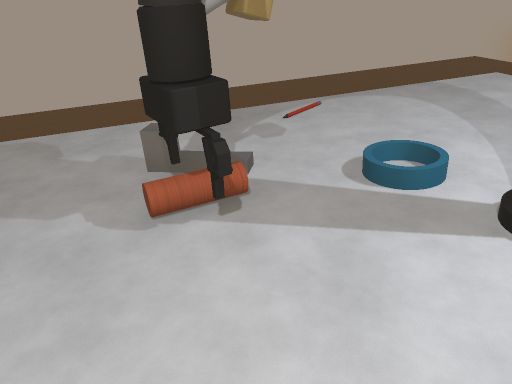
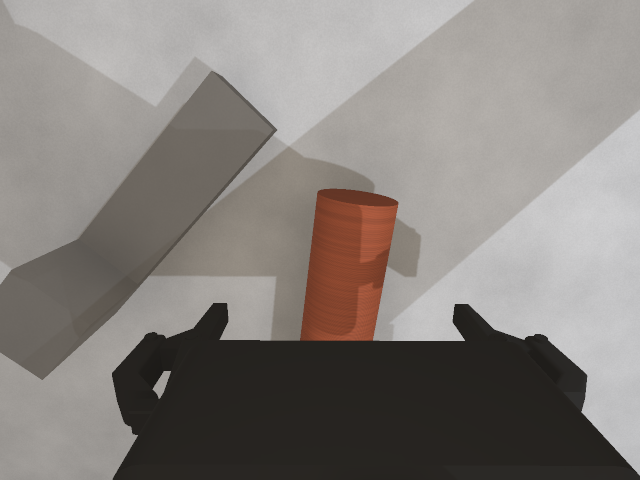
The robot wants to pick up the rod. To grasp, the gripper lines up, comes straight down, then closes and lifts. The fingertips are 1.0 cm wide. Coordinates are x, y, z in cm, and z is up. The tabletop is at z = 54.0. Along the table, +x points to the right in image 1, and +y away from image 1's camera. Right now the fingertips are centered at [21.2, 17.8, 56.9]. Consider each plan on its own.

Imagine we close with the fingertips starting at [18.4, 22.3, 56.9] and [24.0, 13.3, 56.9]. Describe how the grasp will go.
It slips out of the fingers as they lift.

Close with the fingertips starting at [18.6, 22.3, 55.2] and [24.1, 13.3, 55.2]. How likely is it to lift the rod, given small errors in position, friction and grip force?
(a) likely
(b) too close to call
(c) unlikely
a

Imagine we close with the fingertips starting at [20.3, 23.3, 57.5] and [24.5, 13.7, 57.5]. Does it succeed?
No.

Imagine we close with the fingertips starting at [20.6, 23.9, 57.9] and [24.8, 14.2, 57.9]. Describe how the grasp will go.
The fingers miss it, and close on air.

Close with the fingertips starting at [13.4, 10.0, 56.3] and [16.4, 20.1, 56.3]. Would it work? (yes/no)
no

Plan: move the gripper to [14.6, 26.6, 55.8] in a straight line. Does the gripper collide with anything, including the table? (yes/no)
yes
